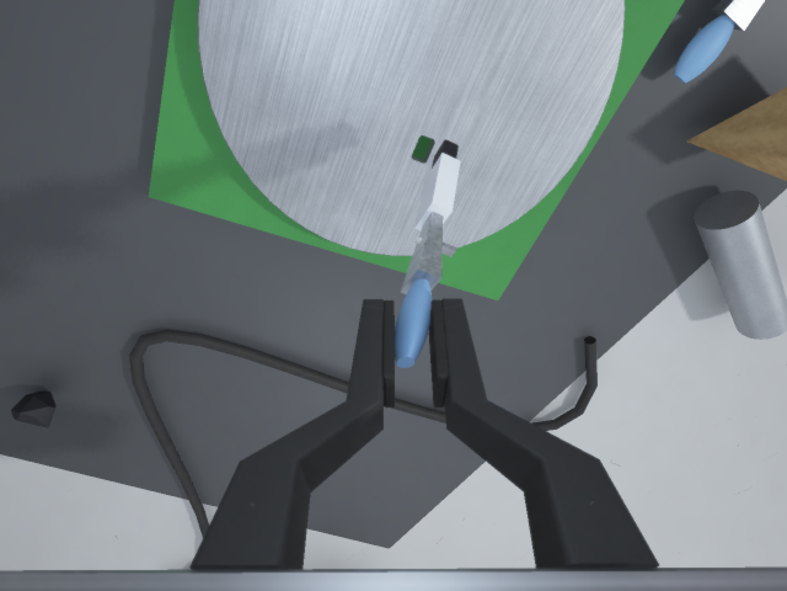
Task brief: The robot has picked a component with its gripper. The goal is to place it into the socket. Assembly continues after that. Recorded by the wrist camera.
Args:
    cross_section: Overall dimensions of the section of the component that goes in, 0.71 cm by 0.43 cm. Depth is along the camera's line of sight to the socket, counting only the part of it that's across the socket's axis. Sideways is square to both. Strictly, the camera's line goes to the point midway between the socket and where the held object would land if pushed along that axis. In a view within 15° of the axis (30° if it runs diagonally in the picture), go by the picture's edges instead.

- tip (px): (446, 150)
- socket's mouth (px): (423, 149)
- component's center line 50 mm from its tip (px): (417, 302)
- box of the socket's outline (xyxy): [410, 134, 435, 164]
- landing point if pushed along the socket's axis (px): (432, 127)
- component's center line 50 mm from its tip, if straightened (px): (495, 237)
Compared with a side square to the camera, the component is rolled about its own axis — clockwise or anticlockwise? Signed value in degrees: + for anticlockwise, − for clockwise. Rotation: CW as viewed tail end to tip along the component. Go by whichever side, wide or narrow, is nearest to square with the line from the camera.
-17.9
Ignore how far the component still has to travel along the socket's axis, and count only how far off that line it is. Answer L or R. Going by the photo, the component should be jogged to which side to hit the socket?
L
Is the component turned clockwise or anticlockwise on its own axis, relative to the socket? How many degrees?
clockwise, 0.5 degrees
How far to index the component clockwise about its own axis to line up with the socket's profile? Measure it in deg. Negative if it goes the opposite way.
-0.5
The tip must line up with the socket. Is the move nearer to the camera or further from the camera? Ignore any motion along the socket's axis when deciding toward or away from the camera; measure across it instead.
further
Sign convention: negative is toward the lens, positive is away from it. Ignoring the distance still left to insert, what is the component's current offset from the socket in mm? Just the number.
-5
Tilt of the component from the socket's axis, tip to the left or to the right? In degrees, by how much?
right, 24.2 degrees
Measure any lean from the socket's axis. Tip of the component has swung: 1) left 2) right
2
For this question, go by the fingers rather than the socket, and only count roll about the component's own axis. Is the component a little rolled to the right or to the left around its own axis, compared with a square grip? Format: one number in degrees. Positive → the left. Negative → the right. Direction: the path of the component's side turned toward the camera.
-21.8
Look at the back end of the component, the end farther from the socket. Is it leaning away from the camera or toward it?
Away
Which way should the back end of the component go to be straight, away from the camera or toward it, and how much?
Toward the camera, 11.3 degrees.
